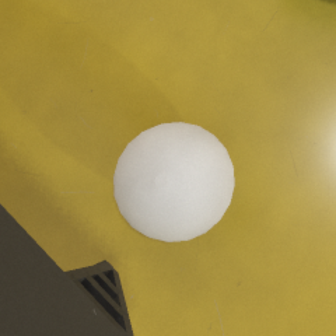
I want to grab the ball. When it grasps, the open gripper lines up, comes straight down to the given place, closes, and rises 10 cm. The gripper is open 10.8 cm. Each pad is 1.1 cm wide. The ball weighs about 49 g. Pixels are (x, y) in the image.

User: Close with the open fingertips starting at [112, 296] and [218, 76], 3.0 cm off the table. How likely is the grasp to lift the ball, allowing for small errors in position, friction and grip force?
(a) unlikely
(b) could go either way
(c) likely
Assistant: c
